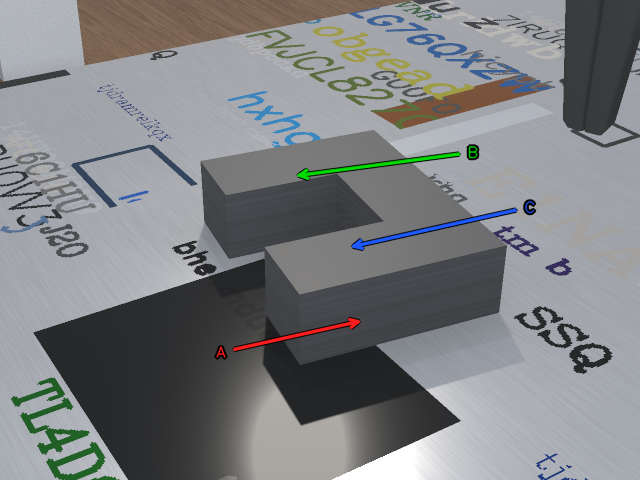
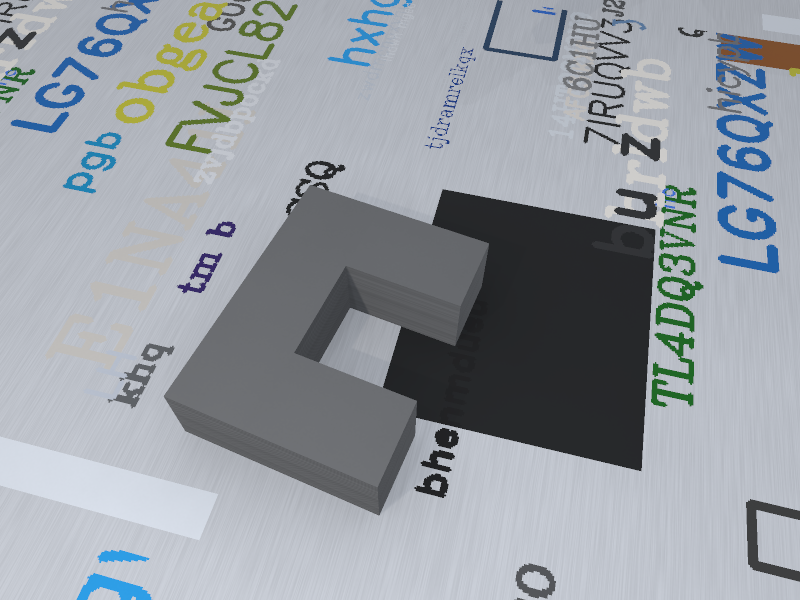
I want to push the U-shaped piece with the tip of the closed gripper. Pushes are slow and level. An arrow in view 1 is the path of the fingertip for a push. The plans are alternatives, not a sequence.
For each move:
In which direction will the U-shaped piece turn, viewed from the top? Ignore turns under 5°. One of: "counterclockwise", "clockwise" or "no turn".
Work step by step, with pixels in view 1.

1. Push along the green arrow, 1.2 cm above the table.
Center of mass: (353, 230)
Path: (458, 154) to (299, 175)
Looking along the push, its line passes 4.8 cm right of the center of mass.
Pushing on the right turns it counterclockwise.
Answer: counterclockwise

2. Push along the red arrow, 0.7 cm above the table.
Center of mass: (353, 230)
Path: (234, 349) to (358, 321)
Looking along the push, its line passes 4.5 cm right of the center of mass.
Pushing on the right turns it counterclockwise.
Answer: counterclockwise
